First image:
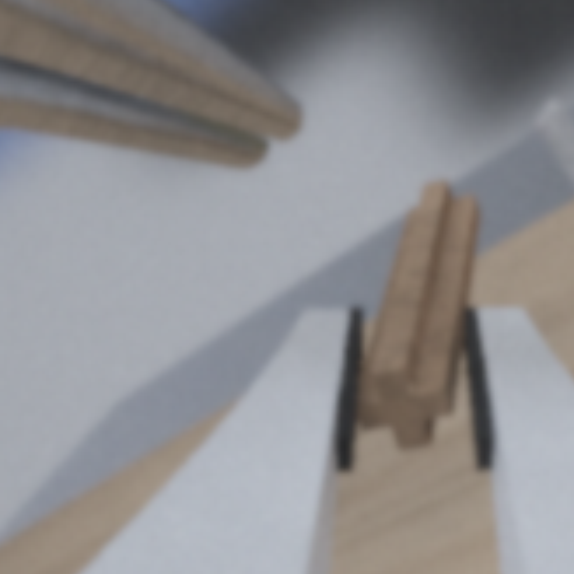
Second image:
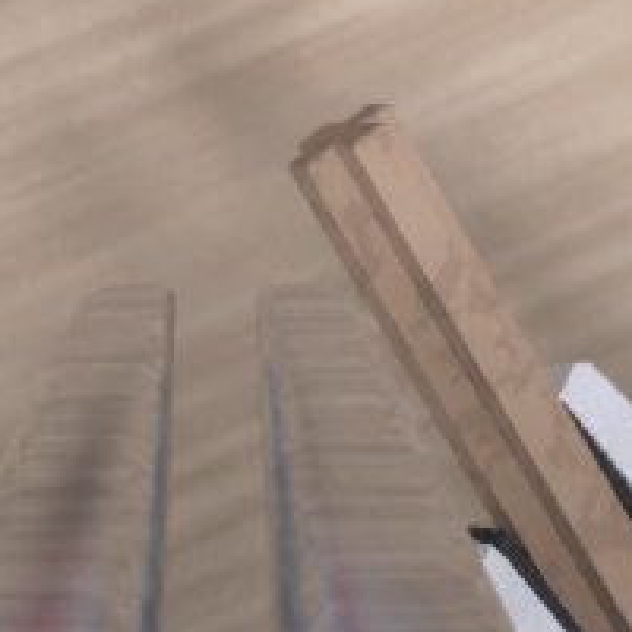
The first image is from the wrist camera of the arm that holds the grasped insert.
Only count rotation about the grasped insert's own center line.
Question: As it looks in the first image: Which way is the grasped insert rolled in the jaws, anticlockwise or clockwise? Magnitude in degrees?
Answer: 16 degrees anticlockwise
